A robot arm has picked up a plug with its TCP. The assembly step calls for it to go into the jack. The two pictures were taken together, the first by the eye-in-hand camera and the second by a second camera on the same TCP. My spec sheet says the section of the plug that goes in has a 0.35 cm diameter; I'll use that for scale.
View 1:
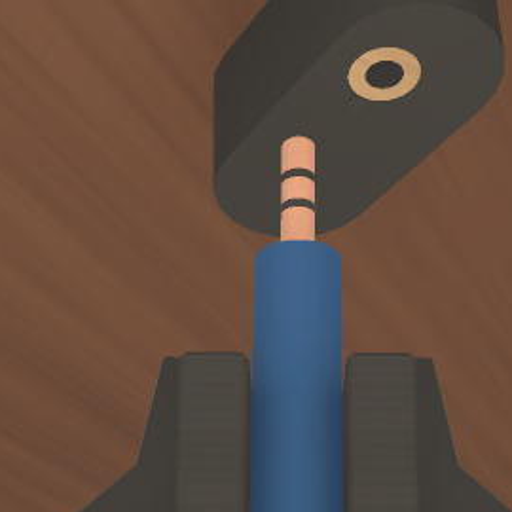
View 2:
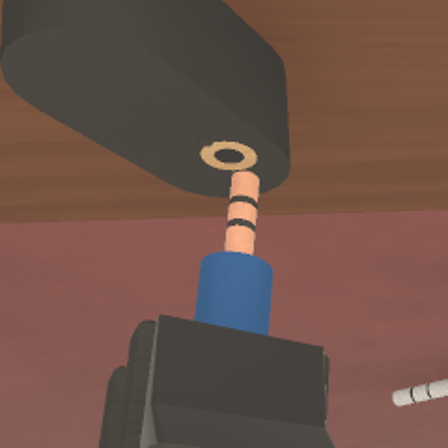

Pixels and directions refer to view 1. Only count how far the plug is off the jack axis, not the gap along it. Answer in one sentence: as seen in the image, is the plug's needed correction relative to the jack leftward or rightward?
Its needed correction is rightward.
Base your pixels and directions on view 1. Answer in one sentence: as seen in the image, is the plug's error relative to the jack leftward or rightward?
Its error is leftward.
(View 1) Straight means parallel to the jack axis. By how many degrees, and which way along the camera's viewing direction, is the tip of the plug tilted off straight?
7° toward the camera
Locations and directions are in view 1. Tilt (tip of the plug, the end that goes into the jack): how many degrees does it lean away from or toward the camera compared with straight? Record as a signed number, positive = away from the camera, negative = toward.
-7°
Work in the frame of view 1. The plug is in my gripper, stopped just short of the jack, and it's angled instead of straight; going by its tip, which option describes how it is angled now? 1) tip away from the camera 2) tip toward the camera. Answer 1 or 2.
2
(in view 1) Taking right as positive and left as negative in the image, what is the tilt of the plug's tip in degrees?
3°
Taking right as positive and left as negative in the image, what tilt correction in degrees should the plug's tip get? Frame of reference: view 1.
-3°
